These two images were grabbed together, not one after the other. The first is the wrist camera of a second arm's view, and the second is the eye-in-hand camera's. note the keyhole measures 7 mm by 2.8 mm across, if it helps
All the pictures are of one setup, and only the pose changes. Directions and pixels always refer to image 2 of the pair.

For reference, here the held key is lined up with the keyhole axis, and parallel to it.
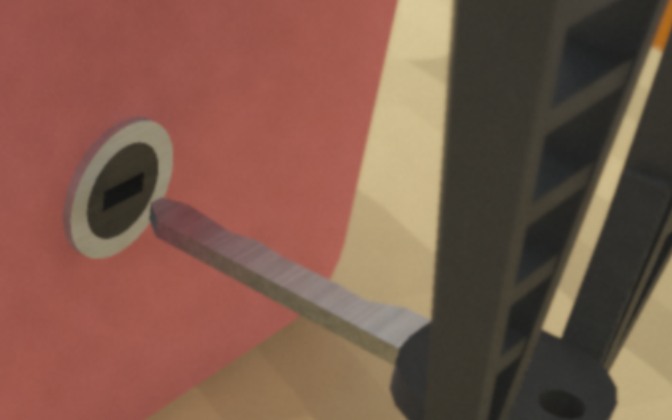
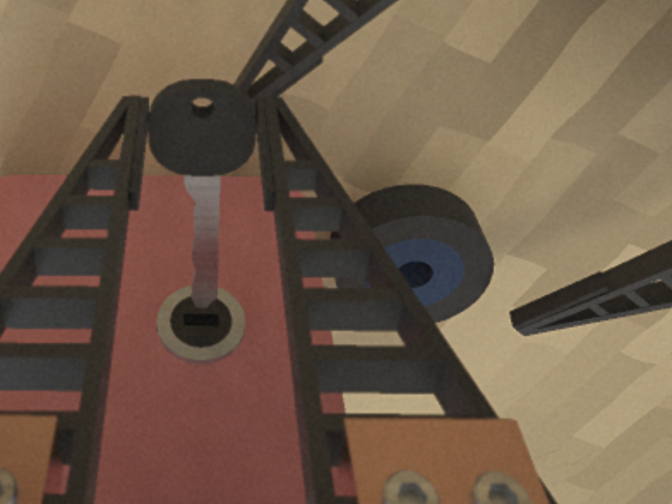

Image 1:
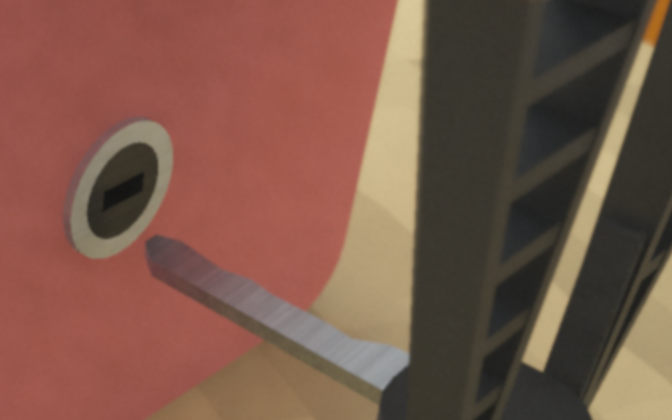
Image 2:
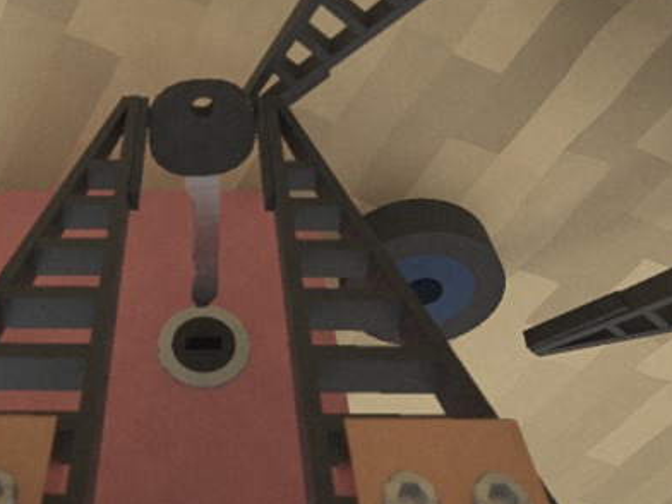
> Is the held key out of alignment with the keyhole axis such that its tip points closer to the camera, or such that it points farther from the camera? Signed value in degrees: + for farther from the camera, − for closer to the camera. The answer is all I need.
0
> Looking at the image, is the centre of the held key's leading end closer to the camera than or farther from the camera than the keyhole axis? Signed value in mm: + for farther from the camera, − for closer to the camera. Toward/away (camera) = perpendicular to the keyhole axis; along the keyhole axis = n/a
5.8
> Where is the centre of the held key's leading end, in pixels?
(201, 302)

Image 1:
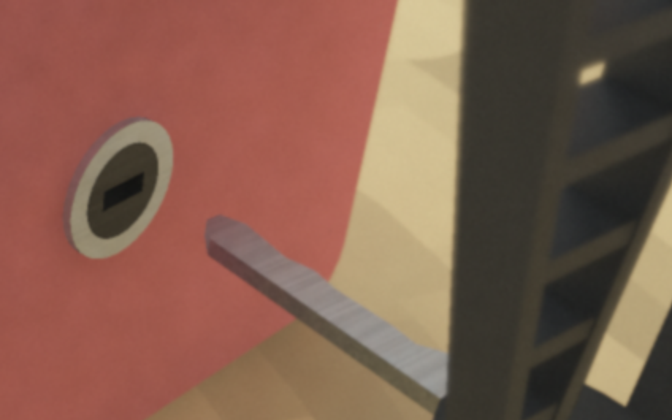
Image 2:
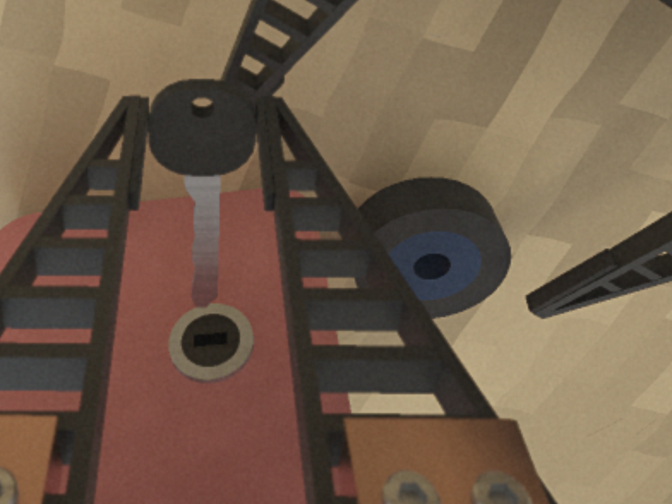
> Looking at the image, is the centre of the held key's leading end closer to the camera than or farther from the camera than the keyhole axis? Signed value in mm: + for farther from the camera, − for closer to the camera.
-1.5
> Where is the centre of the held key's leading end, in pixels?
(201, 302)

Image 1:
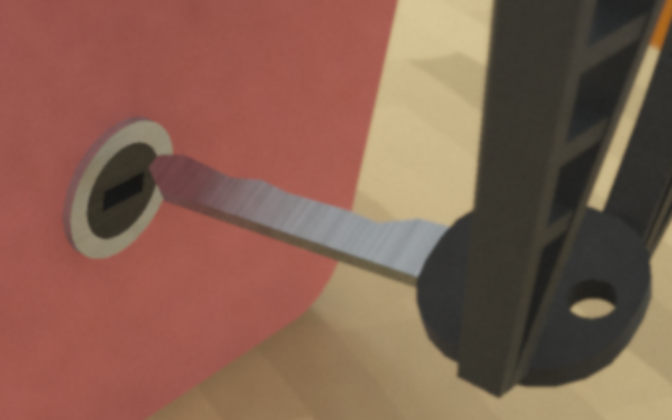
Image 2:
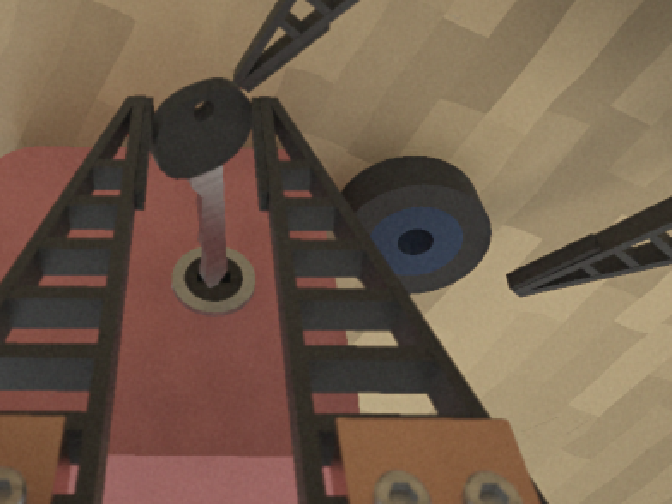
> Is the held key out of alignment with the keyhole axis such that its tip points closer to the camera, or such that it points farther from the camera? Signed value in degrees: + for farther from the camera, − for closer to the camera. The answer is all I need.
6
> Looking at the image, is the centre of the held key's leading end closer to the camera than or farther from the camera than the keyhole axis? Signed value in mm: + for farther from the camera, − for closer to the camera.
-4.8
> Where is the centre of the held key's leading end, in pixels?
(211, 282)
